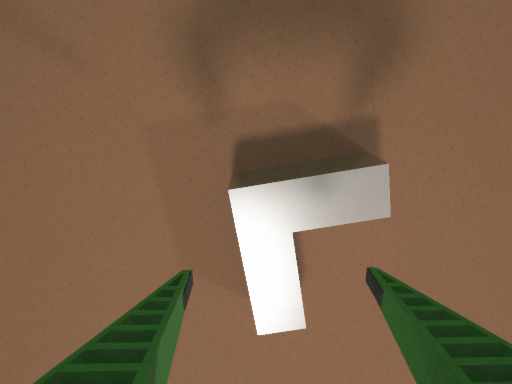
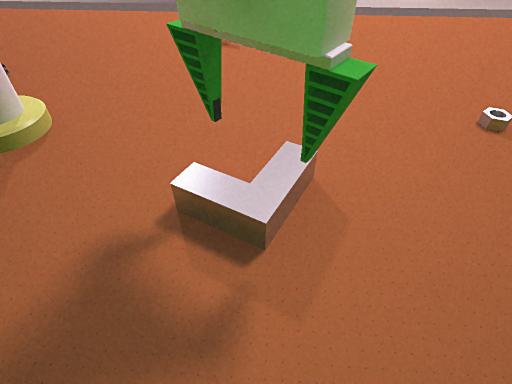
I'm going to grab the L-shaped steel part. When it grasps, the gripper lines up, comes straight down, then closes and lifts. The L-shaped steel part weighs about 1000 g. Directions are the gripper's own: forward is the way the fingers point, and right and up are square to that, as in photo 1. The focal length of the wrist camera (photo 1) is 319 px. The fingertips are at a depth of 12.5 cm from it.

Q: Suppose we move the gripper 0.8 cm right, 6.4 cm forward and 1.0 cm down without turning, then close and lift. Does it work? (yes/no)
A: yes
